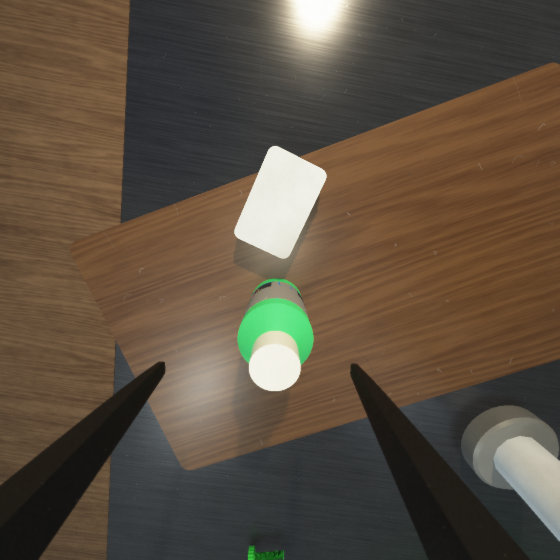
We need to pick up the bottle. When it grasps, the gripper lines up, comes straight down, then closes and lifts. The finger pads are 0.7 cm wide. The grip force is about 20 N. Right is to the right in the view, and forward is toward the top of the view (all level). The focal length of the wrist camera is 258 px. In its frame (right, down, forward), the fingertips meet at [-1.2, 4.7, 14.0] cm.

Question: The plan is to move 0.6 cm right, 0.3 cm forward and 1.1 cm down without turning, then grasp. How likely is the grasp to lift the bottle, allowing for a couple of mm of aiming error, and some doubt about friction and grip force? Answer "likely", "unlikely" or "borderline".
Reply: likely

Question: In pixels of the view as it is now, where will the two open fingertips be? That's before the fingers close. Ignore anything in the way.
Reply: [184, 351] and [356, 353]

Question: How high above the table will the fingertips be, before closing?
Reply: 10.7 cm
